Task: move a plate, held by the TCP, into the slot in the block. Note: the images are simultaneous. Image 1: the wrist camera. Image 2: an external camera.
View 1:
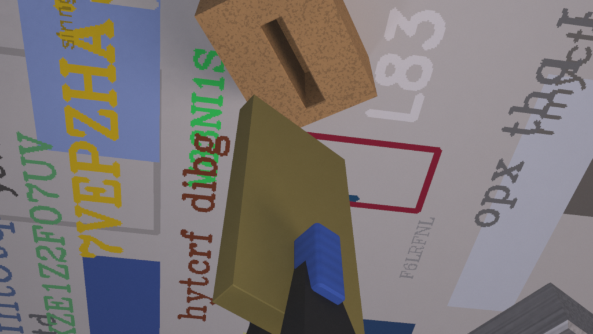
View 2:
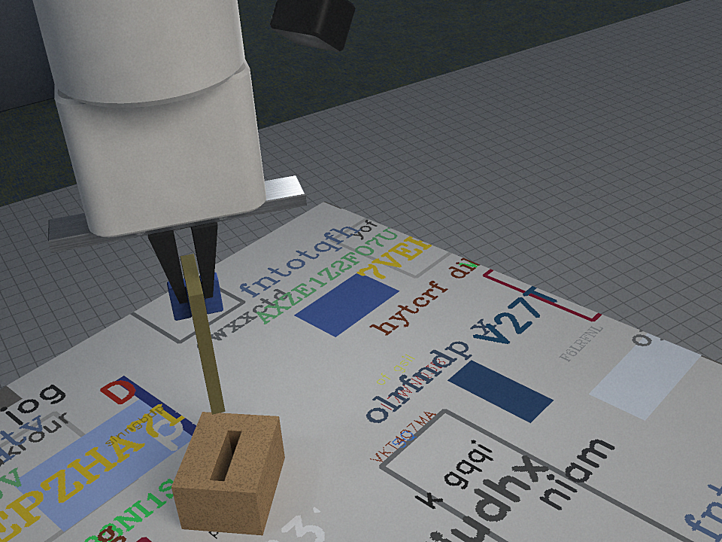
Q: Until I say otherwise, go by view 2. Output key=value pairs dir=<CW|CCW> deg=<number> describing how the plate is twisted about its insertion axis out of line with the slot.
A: dir=CCW deg=23.7

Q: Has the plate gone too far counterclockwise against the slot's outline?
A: Yes

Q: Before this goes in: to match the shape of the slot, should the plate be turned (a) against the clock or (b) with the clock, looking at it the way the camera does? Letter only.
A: b
